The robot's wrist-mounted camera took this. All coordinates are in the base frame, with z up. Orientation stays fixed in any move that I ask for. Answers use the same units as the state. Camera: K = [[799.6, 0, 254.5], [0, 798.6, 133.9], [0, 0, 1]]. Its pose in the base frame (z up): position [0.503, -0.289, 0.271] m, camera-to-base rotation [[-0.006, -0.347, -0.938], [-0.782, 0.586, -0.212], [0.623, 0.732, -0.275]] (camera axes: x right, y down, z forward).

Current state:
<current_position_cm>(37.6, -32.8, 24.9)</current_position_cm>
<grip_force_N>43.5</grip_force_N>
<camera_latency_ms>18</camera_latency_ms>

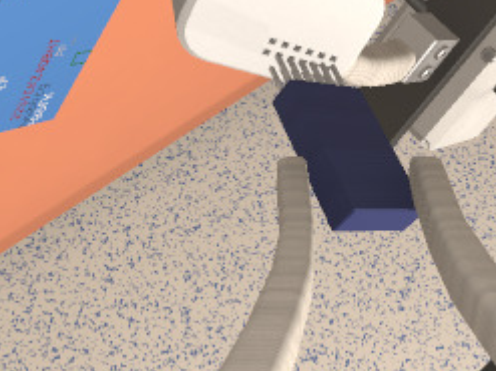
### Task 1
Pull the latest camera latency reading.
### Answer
18 ms
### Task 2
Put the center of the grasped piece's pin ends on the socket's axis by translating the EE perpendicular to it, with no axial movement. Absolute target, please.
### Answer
(37.7, -32.8, 24.9)
